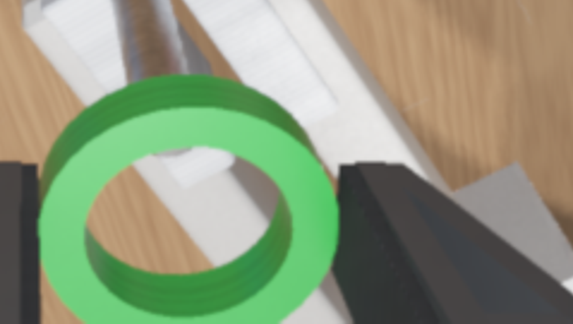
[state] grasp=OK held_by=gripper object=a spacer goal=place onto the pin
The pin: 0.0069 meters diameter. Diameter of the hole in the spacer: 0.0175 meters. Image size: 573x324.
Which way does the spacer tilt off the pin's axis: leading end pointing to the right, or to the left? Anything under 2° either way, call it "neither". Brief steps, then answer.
Leading end at (179, 194)
10 mm back along its center line: (198, 283)
If it were straight, that would be at (201, 294)
The difference has a component of 1.1 px to the left
At about 12.65 px/mm, that's 1.1 / 12.65 = 0.1 mm
Its tail end leans asin(0.1 / 10) = 1° that way, so its leading end points to the right
Final answer: neither
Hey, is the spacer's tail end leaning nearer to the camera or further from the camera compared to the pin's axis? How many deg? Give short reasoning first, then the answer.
If it were straight, the spacer would be seen about 48° from end-on
It's seen about 41° from end-on
Its tail end leans 48 - 41 = 7° nearer to the camera, so its leading end points further from the camera
Final answer: Nearer, 7°
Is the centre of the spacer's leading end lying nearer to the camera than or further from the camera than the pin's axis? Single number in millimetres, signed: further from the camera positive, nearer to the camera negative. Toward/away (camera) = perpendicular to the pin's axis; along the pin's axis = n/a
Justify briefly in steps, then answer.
Leading end at (179, 194), pin at (171, 140)
Gap along the axis ≈ 12.0 mm
Pushed straight on, it lands at (158, 98)
Its miss has a component of 43.8 px nearer to the camera
Scale that way ≈ 7.63 px/mm
Offset = 43.8 / 7.63 = 5.7 mm
Final answer: -5.7
